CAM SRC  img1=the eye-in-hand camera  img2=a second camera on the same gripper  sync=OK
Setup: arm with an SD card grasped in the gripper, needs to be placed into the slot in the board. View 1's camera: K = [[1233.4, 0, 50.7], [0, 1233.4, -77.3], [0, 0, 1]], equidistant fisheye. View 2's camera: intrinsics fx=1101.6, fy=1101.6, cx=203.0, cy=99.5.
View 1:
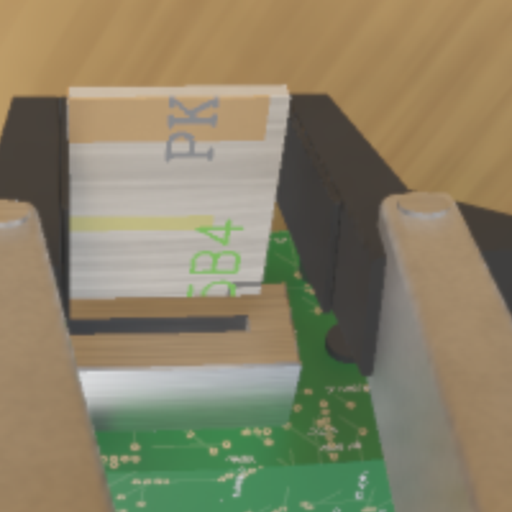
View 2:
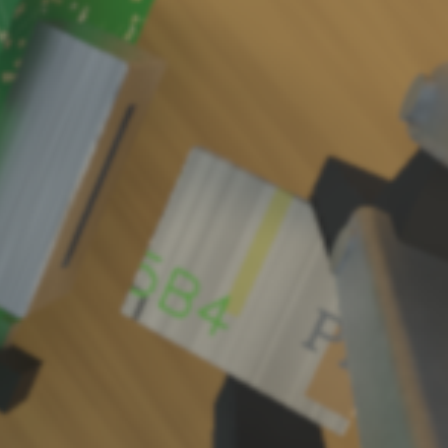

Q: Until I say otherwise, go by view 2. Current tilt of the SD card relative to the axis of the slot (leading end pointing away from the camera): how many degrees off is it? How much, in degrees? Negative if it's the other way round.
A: 0
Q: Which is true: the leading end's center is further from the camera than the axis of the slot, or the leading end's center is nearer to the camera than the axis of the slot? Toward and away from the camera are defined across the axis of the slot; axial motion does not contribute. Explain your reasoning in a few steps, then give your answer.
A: View 2: leading end at [158, 229], slot at [97, 187]
View 1: leading end at [162, 291], slot at [156, 325]
Let g be the gap along the axis, d the offset away from view 2's camera, and s the offset downward in view 2
s ≈ 1.1 mm
In view 2 it looks 9.5 mm out along the axis: 0.95 g + 0.3 d = 9.5
In view 1 it looks 4.3 mm out along the axis: 0.65 g + 0.74 d - 0.14 s = 4.3
Solving: g = 11.2 mm, d = -3.8 mm
Final answer: nearer
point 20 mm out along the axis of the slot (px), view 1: [165, 219]
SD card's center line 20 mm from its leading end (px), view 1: [172, 173]
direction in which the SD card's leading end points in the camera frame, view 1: [0.00, 0.86, 0.51]
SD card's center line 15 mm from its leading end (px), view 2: [261, 283]
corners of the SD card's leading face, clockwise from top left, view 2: [192, 146], [197, 144], [126, 308], [120, 311]
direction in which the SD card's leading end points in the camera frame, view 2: [-0.87, -0.43, 0.26]
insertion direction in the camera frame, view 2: [-0.87, -0.43, 0.26]
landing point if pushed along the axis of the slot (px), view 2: [86, 190]
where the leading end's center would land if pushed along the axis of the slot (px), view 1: [157, 348]
